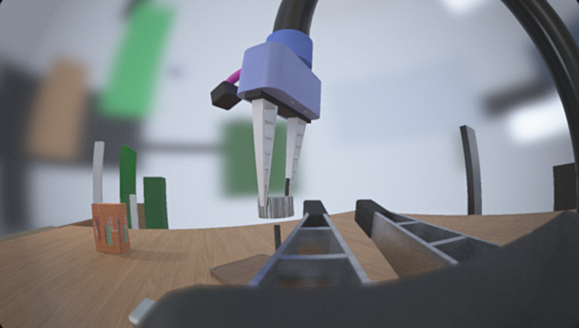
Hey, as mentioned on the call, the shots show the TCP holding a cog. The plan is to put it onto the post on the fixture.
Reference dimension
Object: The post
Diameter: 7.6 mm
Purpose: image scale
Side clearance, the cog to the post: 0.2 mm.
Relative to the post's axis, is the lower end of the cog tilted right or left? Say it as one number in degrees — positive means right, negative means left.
0
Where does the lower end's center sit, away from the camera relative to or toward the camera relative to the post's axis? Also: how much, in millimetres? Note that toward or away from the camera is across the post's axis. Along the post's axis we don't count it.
Can't tell exactly from this view: somewhere between 6 mm toward and 21 mm away. A closer look or another angle would help.
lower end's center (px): [276, 216]
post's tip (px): [276, 225]
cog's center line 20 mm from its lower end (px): [275, 199]
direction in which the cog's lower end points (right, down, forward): [0.06, 0.99, -0.11]
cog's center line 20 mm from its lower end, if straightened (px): [275, 199]
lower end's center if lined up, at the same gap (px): [276, 216]
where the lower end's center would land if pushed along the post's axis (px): [276, 225]
